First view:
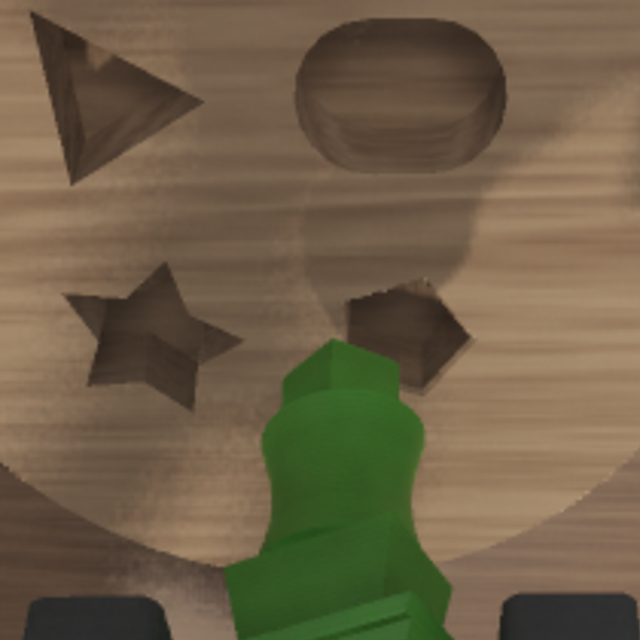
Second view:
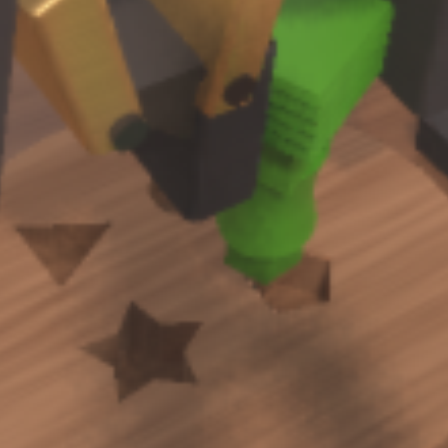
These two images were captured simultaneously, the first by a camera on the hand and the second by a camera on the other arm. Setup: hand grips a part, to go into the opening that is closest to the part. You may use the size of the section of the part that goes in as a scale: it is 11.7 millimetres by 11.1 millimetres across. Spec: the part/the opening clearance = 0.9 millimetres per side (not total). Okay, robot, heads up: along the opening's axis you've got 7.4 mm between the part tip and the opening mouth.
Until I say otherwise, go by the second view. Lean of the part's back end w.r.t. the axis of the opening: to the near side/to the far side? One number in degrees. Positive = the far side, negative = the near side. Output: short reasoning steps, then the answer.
If it were straight, the part would be seen about 45° from end-on
It's seen about 41° from end-on
Its back end leans 45 - 41 = 4° to the near side, so its leading end points to the far side
=> -4
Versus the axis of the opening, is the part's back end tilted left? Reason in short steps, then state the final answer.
Leading end at [261, 254]
30 mm back along its center line: [284, 110]
If it were straight, that would be at [269, 97]
The difference has a component of 15.5 px right
At about 7.1 px/mm, that's 15.5 / 7.1 = 2.2 mm
Its back end leans asin(2.2 / 30) = 4° that way, so its leading end points left
=> no
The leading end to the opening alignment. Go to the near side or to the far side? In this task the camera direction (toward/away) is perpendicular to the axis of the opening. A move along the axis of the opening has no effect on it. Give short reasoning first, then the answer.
The second view: leading end at [261, 254], opening at [291, 277]
The first view: leading end at [344, 381], opening at [401, 340]
Let g be the gap along the axis, d the offset away from the second view's camera, and s the offset to the right in the second view
s ≈ -4.9 mm
In the second view it looks 3.0 mm out along the axis: 0.7 g + 0.71 d + 0.01 s = 3.0
In the first view it looks 4.0 mm out along the axis: 0.6 g - 0.64 d + 0.48 s = 4.0
Solving: g = 7.4 mm, d = -3.0 mm
=> far side
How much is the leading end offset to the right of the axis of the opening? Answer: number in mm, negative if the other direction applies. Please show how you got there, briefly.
Leading end at [261, 254], opening at [291, 277]
Gap along the axis ≈ 7.4 mm
Pushed straight in, it lands at [259, 290]
Its miss has a component of 31.8 px left
Scale that way ≈ 6.52 px/mm
Offset = 31.8 / 6.52 = 4.9 mm
=> -4.9
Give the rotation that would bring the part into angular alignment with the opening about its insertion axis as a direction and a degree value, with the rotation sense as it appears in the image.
clockwise 26 deg
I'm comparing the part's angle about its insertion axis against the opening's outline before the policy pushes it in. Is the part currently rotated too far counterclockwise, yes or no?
Yes.
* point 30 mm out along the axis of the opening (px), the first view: [400, 551]
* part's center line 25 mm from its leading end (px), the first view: [339, 585]
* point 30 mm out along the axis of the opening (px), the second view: [301, 126]
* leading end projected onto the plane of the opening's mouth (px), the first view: [346, 335]
